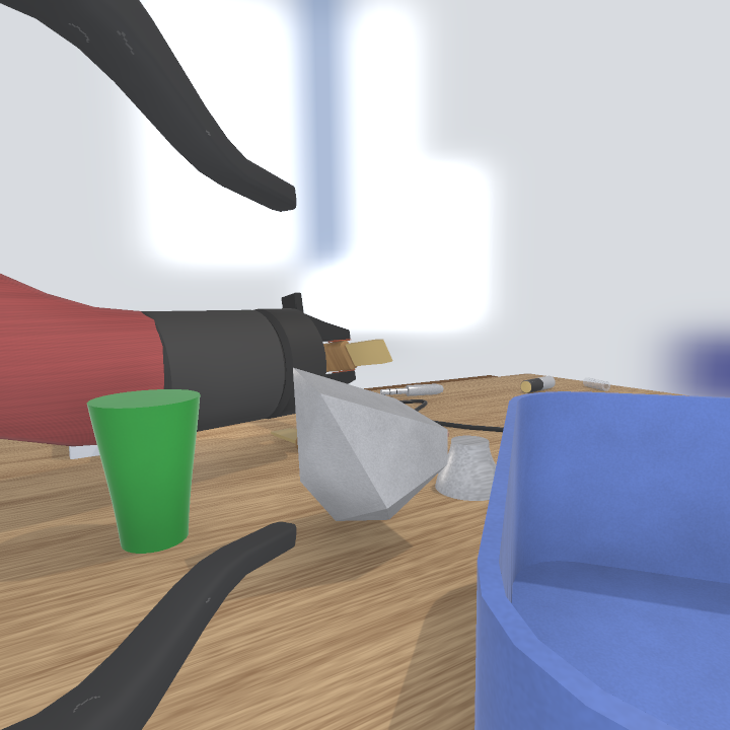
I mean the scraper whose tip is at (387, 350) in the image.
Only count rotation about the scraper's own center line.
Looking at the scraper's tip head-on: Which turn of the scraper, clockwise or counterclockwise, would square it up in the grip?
Clockwise
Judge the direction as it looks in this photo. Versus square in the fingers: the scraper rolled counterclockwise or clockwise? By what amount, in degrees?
Counterclockwise, 25°
